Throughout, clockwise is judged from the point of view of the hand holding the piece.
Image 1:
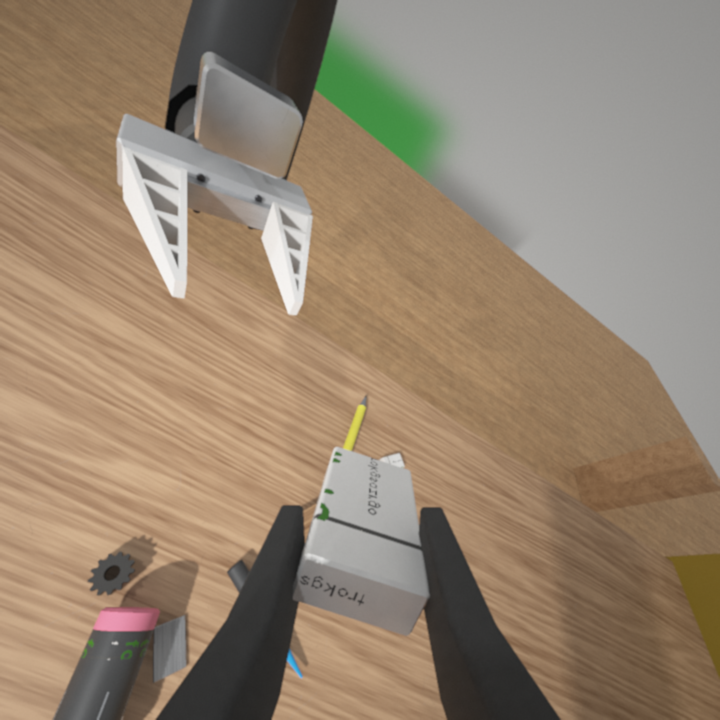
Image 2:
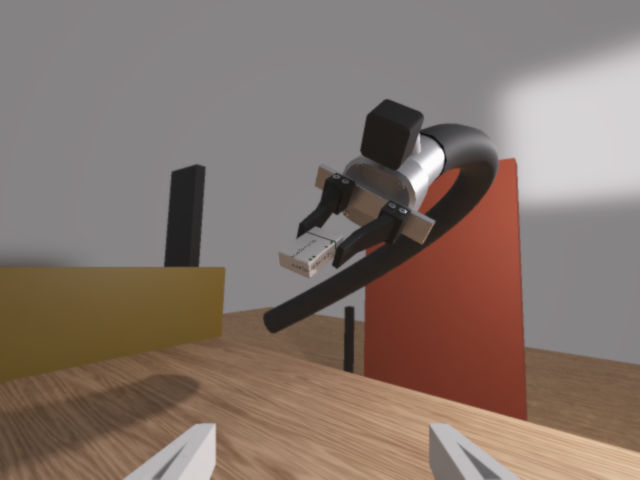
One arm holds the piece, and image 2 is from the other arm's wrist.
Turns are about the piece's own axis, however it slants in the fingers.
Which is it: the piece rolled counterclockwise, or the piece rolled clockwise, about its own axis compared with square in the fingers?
clockwise

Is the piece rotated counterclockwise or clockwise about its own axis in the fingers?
clockwise

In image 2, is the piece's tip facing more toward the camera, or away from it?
toward
